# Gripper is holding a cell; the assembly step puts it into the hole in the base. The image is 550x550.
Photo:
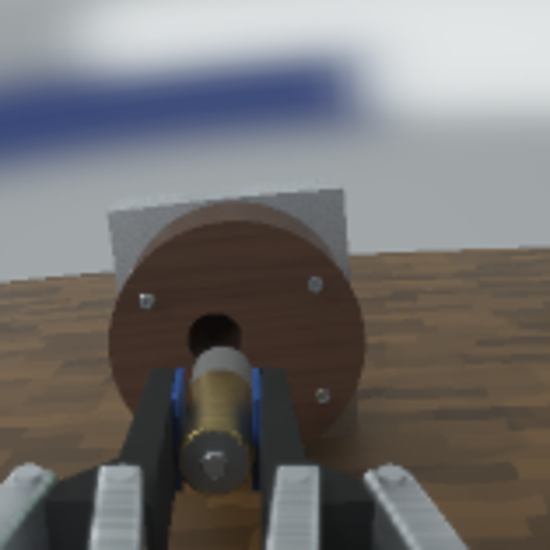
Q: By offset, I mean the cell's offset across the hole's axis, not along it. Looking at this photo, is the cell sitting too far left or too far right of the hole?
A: It's sitting too far right.
